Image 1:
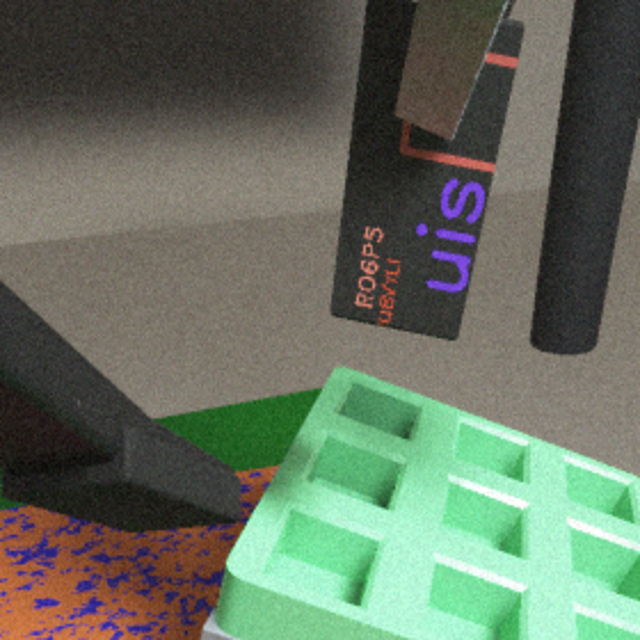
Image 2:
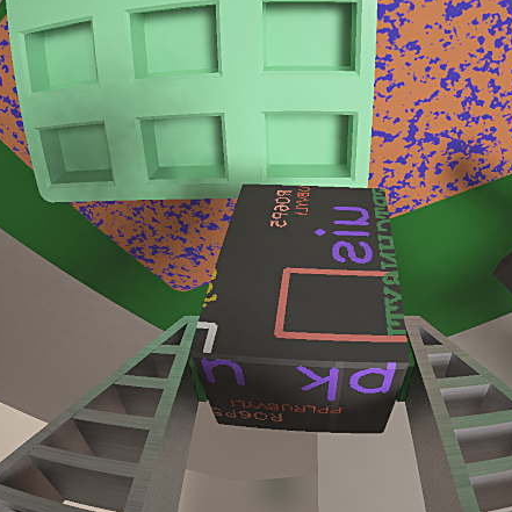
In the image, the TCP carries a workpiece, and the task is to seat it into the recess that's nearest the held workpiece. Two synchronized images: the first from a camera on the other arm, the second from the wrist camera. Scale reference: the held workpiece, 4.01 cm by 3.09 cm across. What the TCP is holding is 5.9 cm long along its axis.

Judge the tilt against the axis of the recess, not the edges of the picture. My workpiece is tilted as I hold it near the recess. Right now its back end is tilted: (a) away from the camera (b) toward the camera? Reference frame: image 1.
a

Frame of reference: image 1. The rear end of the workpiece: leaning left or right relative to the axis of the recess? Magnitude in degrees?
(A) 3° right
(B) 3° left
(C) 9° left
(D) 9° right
C

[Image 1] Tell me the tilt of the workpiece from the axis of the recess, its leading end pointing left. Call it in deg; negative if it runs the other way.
-9

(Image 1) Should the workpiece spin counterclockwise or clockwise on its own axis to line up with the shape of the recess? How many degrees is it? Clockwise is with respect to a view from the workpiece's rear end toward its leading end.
0°

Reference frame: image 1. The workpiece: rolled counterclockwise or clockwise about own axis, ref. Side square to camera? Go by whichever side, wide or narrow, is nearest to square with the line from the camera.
clockwise
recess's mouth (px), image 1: x=325, y=551
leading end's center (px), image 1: x=402, y=311
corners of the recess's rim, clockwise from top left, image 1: x=293, y=504, x=381, y=536, x=361, y=603, x=261, y=568
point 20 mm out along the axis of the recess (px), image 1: x=342, y=498
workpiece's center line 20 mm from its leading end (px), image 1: x=417, y=222
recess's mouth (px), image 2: x=309, y=147
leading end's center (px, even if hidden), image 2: x=312, y=227
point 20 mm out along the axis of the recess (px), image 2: x=309, y=162
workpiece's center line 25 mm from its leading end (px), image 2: x=308, y=287
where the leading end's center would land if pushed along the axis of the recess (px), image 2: x=308, y=148
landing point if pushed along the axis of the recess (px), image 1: x=325, y=551
